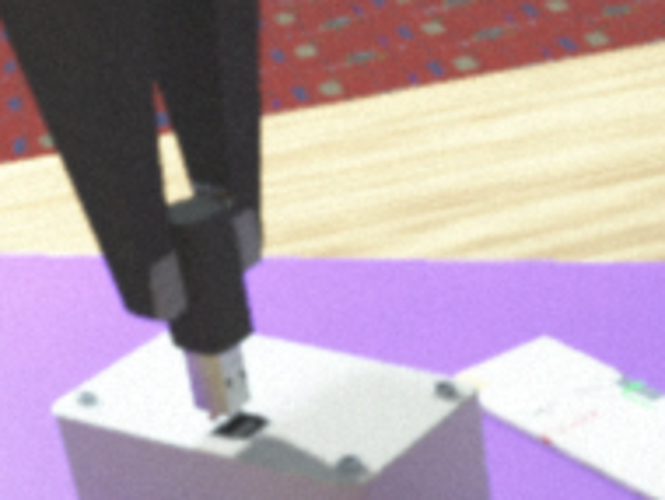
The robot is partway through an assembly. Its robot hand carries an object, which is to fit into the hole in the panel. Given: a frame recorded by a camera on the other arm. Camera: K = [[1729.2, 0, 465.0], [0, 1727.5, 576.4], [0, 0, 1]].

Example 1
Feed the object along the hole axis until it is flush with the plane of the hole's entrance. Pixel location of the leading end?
(230, 428)
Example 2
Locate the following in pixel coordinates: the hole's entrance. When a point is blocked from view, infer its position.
(241, 426)
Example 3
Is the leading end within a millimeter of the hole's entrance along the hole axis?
No
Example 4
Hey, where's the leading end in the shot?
(225, 404)
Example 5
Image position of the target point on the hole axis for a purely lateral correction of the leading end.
(236, 402)
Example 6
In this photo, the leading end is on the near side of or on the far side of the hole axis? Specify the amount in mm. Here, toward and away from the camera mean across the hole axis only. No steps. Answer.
0.1 mm to the near side
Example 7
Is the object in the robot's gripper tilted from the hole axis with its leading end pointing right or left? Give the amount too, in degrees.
1° left
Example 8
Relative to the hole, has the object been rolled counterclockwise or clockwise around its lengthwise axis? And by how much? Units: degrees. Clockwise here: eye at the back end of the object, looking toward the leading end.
Unclear from this view: probably between 24° clockwise and 10° counterclockwise. A closer look or another angle would help.
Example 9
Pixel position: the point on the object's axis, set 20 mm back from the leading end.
(204, 294)
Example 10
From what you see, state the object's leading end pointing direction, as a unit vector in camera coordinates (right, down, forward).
[0.10, 0.84, 0.54]
